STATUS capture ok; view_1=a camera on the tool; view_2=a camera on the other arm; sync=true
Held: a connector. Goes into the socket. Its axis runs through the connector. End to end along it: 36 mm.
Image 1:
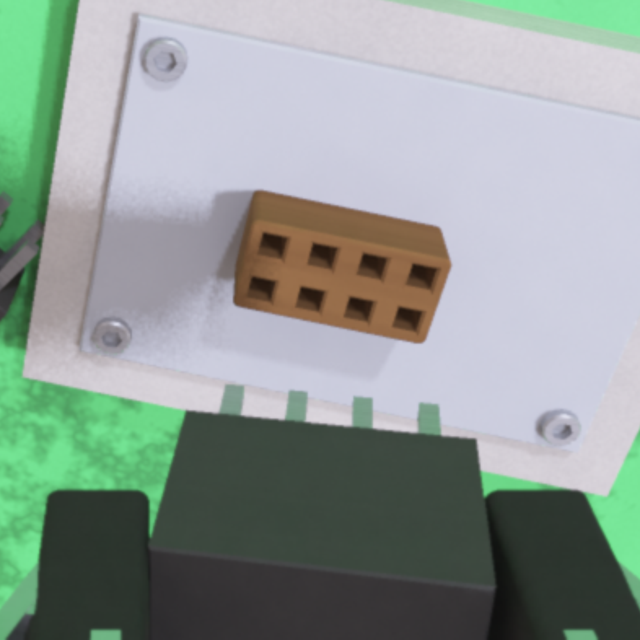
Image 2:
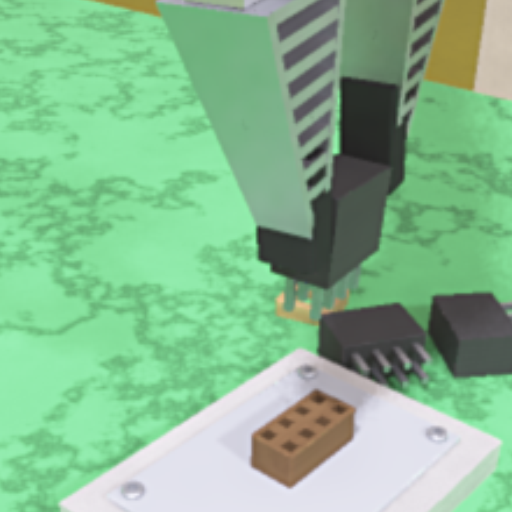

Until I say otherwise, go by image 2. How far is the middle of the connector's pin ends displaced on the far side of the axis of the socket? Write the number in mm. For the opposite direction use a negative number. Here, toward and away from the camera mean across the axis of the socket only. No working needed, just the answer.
3
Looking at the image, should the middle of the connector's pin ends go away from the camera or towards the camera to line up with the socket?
Towards
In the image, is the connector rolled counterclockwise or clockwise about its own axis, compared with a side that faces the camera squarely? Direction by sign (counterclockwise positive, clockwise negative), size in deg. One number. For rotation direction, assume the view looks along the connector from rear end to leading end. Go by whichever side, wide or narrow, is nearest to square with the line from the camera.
-23
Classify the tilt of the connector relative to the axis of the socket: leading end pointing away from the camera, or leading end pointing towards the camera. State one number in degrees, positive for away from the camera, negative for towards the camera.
-4
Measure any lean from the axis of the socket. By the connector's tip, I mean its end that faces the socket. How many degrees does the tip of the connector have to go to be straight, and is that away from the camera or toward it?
4°, away from the camera
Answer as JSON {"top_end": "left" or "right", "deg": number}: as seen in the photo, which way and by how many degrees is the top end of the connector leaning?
{"top_end": "right", "deg": 3}
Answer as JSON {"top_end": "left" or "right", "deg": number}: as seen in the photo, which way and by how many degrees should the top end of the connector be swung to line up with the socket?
{"top_end": "left", "deg": 3}
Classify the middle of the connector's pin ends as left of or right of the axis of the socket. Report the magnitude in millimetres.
3 mm right
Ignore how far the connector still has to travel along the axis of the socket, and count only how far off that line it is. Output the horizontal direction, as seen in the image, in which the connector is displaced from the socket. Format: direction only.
right
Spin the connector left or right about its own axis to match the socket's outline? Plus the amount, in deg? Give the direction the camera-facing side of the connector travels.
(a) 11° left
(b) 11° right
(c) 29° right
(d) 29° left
a
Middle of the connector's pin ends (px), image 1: (328,428)
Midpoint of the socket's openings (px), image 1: (340,284)
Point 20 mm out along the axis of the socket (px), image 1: (347,351)
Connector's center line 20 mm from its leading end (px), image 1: (320,531)
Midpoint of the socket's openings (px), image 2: (304,420)
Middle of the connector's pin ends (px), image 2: (321,298)
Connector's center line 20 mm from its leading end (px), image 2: (330,230)
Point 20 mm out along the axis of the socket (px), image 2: (307,365)
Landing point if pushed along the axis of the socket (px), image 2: (314,415)
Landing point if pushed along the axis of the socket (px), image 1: (317,276)
